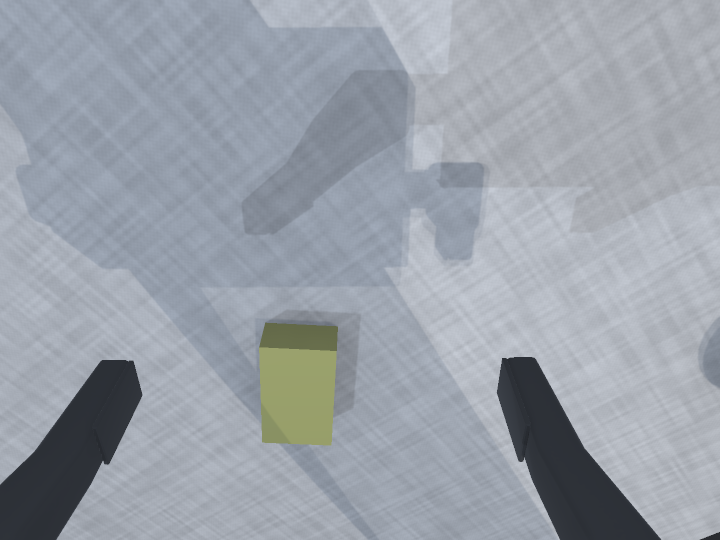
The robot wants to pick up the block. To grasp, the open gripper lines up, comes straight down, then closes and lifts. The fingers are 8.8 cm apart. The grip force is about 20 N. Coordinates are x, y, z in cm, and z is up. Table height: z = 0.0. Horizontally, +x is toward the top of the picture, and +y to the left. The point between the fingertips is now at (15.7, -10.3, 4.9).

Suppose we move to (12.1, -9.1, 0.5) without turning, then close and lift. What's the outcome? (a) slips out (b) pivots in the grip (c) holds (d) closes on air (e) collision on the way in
c

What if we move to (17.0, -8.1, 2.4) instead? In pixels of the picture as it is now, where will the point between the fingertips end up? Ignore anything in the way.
(242, 278)

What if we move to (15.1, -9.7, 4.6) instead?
(298, 387)
